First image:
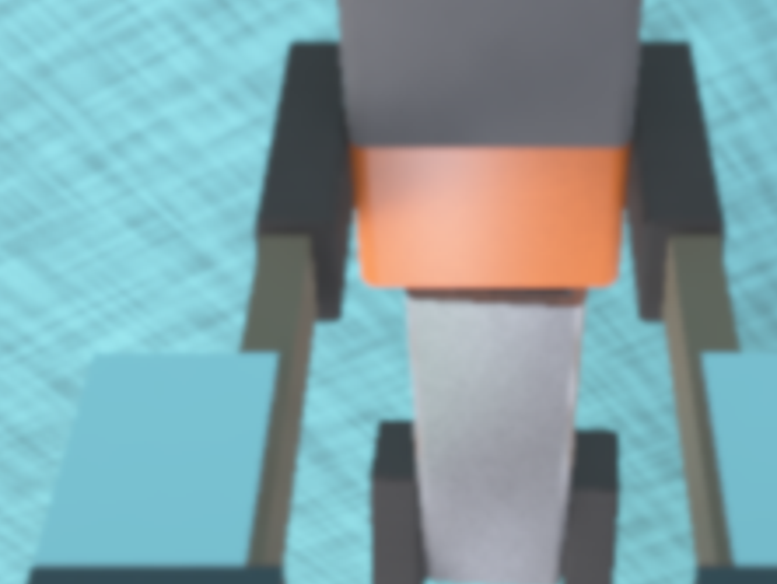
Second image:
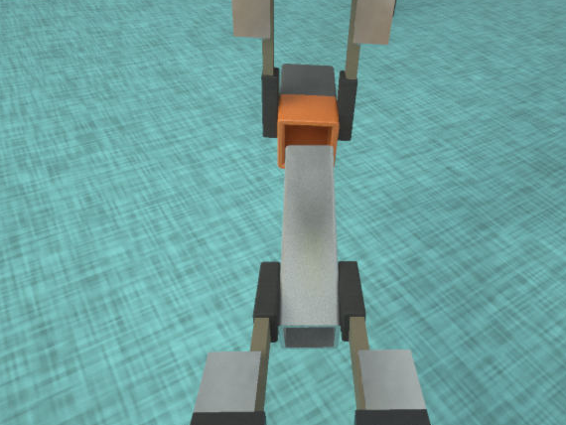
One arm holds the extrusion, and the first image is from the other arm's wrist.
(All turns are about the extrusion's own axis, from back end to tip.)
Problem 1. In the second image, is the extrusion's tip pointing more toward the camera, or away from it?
away

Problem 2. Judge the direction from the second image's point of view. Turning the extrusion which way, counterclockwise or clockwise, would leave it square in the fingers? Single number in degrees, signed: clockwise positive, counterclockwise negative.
0
